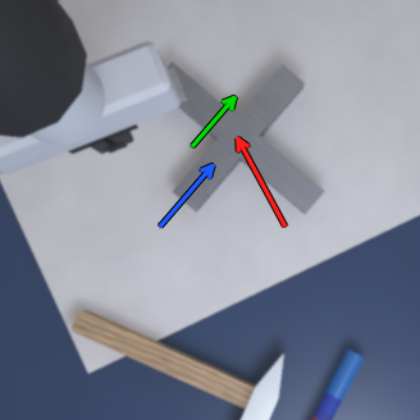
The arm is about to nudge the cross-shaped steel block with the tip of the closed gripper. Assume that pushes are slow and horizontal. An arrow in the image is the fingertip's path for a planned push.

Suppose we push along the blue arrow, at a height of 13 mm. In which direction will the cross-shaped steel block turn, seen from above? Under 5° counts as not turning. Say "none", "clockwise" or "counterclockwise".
none
